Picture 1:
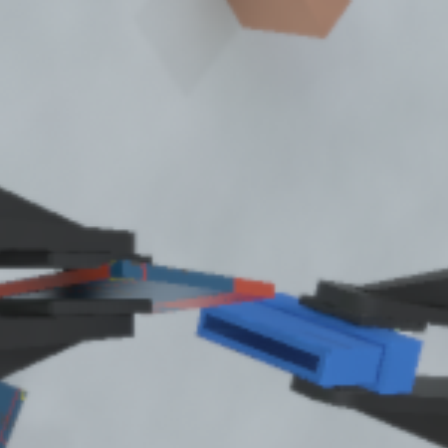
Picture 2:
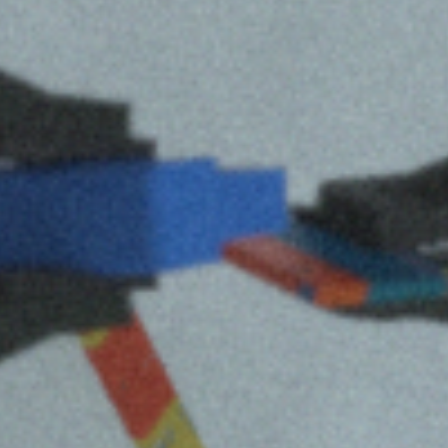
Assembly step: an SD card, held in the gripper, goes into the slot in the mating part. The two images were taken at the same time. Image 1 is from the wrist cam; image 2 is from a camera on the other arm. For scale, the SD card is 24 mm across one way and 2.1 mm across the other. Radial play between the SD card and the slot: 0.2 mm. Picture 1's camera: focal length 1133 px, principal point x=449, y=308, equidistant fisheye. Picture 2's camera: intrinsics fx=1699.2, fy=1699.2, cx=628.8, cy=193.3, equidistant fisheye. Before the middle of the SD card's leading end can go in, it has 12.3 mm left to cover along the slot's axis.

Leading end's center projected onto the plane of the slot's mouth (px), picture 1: x=262, y=301
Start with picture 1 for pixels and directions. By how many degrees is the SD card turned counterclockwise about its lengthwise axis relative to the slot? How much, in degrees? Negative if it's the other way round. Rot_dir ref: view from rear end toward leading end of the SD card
22
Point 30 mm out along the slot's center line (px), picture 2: x=313, y=181
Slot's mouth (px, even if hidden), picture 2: x=164, y=199
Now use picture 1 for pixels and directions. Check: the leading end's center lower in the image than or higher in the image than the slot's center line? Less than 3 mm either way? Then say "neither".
Higher
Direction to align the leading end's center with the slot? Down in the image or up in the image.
Down
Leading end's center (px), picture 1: x=209, y=299
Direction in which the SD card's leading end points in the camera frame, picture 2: [-0.38, -0.01, -0.93]
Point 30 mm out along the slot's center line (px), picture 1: x=117, y=343
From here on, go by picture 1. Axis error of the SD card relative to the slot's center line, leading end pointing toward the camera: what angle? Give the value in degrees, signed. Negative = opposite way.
-5
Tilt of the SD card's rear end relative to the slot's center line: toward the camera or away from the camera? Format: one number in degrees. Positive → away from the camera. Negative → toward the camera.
-5
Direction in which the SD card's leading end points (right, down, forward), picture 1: [0.44, 0.07, 0.90]
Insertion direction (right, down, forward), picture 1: [0.51, 0.02, 0.86]
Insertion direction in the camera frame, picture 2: [-0.31, 0.06, -0.95]
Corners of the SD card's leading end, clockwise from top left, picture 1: x=148, y=301, x=274, y=283, x=275, y=298, x=149, y=315
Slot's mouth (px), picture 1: x=258, y=342
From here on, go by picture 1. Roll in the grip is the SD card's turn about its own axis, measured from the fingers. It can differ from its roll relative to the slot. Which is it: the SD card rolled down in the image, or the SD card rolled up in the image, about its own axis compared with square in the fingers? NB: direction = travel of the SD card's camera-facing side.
Up
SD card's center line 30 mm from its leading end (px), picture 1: x=65, y=281
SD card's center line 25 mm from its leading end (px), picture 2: x=351, y=248
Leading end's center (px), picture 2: x=225, y=252
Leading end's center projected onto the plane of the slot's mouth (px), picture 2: x=159, y=265
